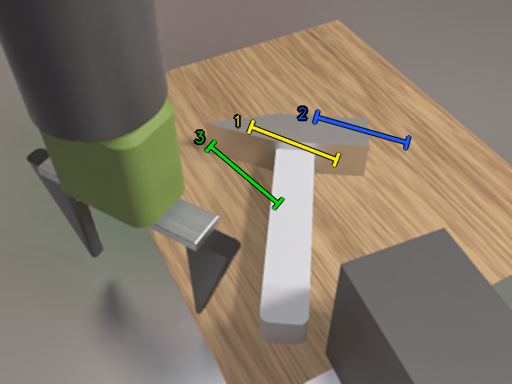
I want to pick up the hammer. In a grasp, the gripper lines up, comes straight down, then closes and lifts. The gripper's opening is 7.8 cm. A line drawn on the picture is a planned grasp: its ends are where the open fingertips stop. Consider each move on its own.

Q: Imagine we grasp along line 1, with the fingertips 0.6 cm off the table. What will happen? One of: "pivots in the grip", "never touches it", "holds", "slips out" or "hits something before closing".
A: hits something before closing

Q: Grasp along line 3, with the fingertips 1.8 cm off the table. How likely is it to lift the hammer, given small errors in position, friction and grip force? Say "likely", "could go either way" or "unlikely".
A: unlikely
